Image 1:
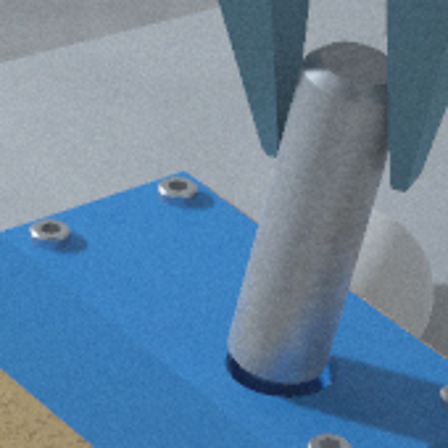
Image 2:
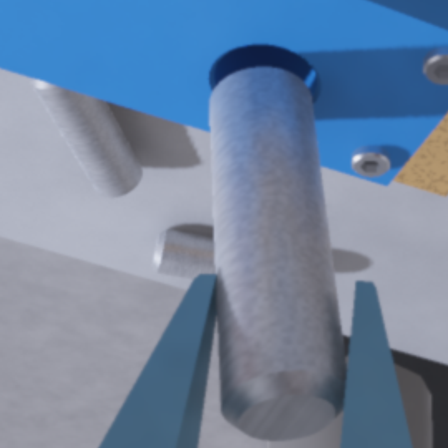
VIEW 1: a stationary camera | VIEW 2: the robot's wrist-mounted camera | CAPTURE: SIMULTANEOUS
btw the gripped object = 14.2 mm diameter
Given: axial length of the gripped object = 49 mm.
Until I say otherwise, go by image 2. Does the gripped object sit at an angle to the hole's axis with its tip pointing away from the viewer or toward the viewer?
away
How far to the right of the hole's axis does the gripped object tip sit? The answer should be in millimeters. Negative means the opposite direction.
-0.5
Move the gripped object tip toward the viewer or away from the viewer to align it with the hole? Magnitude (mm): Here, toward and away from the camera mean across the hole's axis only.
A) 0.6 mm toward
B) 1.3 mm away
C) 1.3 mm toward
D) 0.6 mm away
C
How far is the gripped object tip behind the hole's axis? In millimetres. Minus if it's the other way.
1.3
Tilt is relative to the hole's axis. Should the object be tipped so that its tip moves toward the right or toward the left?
Its tip should move toward the right.
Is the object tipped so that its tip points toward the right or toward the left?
Its tip points toward the left.
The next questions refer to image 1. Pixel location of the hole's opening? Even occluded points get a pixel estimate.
(281, 365)
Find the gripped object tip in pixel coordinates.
(274, 362)
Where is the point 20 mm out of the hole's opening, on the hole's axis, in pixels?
(292, 243)
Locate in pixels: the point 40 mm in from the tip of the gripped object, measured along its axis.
(341, 123)
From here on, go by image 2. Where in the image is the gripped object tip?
(260, 94)
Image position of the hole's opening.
(265, 83)
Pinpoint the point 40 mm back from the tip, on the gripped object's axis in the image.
(281, 342)
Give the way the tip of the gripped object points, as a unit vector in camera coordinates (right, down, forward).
[-0.16, -0.73, 0.67]
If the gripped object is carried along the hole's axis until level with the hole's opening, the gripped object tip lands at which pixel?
(261, 89)
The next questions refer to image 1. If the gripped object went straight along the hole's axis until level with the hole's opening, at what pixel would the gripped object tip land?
(273, 367)
